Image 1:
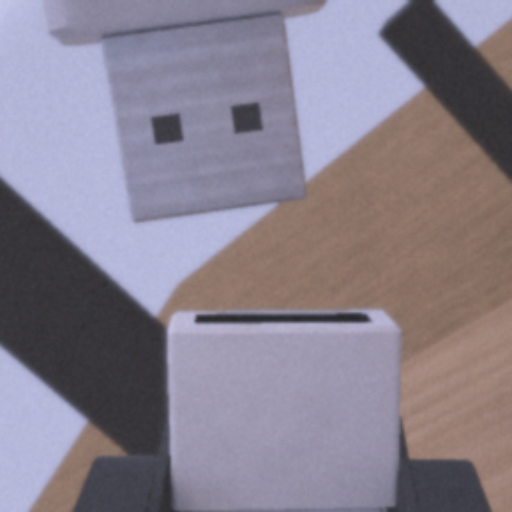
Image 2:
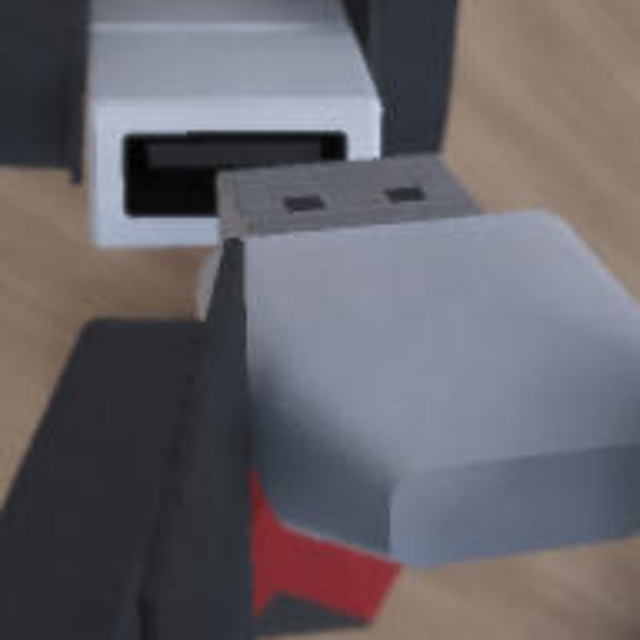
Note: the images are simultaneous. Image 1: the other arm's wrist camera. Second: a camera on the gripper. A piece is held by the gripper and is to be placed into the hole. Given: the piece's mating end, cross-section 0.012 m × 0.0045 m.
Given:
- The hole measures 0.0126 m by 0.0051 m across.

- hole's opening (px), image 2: (236, 174)
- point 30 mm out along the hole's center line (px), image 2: (279, 411)
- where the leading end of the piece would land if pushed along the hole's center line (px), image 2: (315, 151)
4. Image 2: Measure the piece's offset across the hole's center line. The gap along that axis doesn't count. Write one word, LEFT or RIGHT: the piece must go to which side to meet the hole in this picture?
LEFT
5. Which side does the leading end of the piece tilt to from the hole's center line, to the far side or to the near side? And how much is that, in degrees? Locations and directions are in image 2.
near side, 2.1°
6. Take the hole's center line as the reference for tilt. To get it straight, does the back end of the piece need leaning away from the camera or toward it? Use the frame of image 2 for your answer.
Toward the camera
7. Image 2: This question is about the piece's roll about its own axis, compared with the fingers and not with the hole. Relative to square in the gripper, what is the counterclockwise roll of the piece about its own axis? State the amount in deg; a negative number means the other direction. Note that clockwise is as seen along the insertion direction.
0.2
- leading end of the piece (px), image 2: (328, 200)
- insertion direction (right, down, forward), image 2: [-0.16, -0.40, 0.90]
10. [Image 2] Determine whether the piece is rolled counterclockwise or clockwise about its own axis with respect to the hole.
counterclockwise
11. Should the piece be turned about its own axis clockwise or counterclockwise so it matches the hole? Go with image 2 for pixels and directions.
clockwise
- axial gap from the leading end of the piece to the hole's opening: 7.7 mm
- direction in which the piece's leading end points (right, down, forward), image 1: [0.13, 0.95, 0.27]
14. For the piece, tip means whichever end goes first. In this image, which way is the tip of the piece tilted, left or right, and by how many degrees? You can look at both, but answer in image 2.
Left, 7.5 degrees
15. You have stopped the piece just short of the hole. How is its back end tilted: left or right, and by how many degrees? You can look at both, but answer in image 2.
Right, 7.5°
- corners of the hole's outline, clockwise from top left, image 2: (121, 132), (349, 130), (347, 215), (123, 218)
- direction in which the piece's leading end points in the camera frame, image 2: [-0.29, -0.40, 0.87]
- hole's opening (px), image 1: (282, 318)
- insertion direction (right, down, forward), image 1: [0.00, 0.96, 0.27]
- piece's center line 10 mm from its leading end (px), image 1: (196, 57)
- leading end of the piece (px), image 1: (219, 209)
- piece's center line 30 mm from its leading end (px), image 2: (497, 459)
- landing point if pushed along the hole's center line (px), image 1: (221, 321)
